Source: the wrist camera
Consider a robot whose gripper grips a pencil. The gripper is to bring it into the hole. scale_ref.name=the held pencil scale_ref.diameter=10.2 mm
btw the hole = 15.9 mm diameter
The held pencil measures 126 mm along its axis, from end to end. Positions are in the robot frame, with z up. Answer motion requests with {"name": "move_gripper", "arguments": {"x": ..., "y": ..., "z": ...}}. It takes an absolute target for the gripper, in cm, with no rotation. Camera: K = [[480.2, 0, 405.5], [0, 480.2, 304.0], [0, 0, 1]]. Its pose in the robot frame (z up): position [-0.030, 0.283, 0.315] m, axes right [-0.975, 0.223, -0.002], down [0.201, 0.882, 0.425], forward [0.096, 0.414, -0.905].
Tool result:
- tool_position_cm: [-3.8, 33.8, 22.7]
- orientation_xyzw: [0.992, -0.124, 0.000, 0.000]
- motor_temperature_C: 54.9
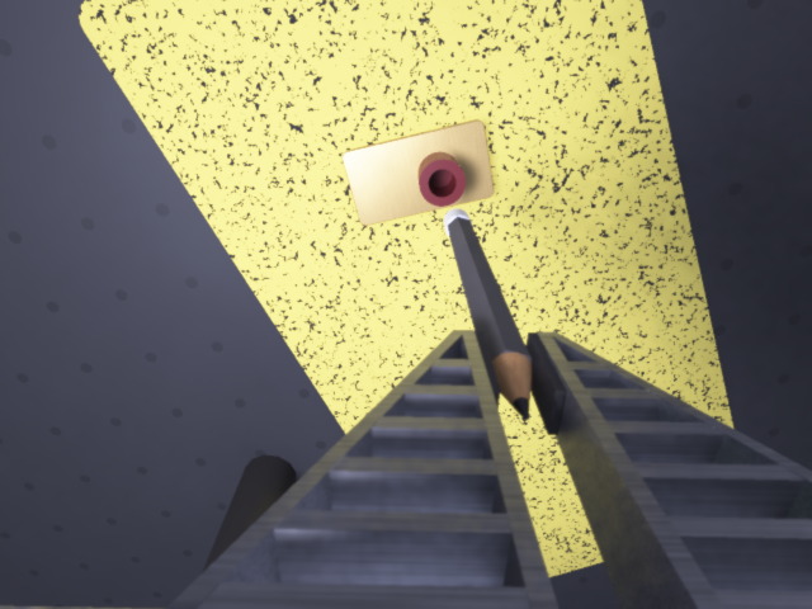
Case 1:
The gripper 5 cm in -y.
{"name": "move_gripper", "arguments": {"x": -3.8, "y": 28.8, "z": 22.7}}
